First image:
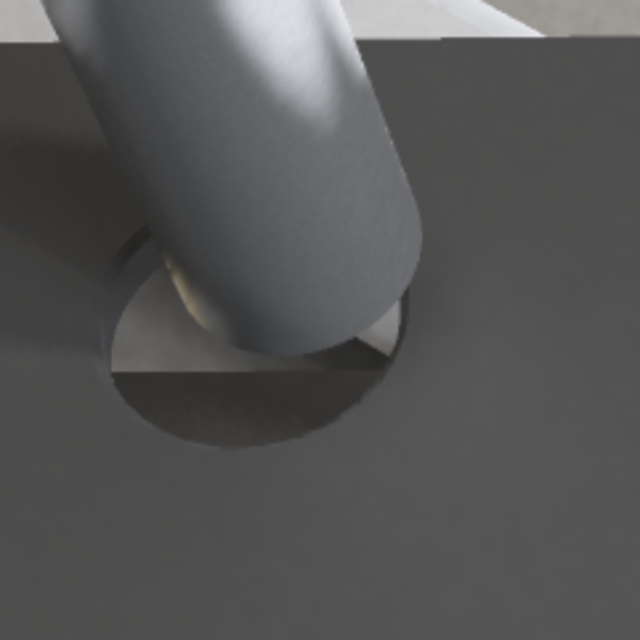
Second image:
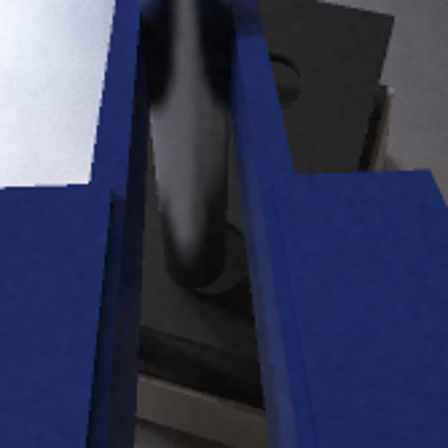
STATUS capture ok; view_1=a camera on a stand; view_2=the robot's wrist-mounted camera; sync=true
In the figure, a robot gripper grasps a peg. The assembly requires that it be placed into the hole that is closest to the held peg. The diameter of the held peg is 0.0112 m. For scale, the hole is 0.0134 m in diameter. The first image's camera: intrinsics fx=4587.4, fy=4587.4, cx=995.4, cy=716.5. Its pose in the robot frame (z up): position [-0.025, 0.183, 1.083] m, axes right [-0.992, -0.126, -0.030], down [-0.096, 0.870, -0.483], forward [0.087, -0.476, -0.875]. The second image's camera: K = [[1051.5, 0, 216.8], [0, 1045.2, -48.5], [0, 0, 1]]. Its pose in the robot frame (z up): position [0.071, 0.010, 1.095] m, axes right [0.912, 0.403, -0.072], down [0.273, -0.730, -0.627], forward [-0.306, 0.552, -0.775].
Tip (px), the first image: [298, 248]
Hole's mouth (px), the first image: [248, 314]
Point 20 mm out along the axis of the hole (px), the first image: [164, 40]
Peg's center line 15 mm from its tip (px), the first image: [213, 50]
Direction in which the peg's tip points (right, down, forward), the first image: [0.10, 0.46, 0.88]
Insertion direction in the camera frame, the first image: [0.03, 0.48, 0.87]
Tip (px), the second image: [195, 258]
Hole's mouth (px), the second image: [212, 256]
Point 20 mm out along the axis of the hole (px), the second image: [203, 207]
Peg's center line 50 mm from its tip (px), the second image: [189, 114]
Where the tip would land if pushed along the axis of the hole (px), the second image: [196, 263]
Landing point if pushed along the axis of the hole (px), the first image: [306, 276]
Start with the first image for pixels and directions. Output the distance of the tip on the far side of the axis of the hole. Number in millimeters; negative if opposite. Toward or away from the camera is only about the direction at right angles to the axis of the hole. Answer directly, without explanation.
1
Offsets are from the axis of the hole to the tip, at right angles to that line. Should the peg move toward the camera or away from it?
toward
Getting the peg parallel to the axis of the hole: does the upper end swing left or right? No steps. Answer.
Right
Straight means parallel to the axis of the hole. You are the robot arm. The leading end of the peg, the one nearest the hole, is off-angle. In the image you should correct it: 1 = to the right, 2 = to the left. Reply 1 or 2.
2
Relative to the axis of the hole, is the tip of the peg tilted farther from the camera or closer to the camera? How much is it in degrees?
0 degrees
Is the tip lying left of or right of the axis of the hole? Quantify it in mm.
Right, 3 mm
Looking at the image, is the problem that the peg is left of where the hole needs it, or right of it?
It's right of it.
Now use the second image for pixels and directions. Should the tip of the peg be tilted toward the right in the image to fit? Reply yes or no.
yes
